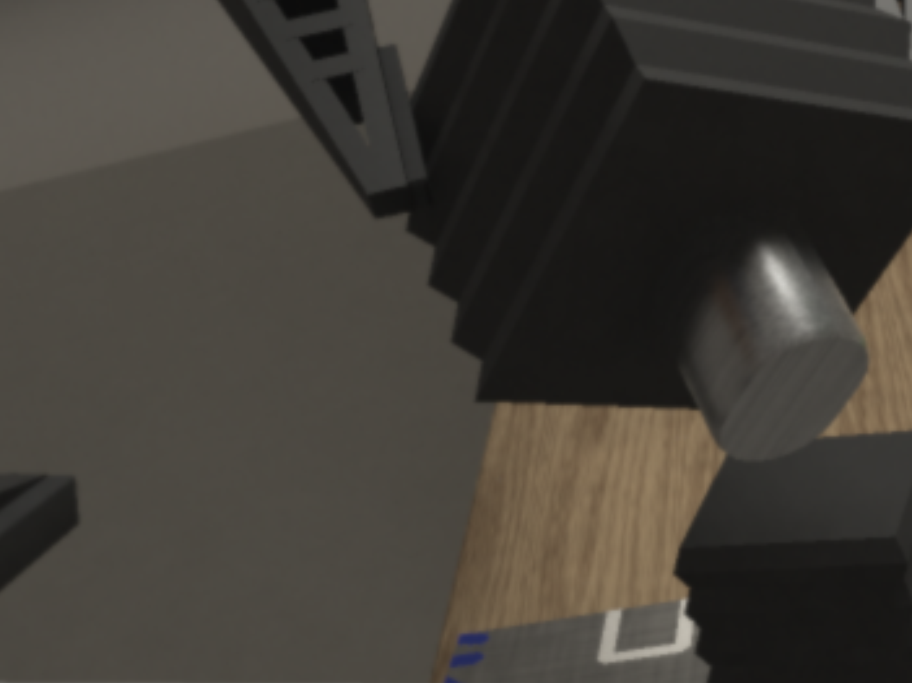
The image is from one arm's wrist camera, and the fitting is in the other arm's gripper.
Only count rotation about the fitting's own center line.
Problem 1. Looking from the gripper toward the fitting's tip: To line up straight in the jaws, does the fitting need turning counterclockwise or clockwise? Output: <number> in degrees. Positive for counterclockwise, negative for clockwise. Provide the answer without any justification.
-31

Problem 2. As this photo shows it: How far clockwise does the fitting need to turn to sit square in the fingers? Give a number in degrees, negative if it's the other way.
-31
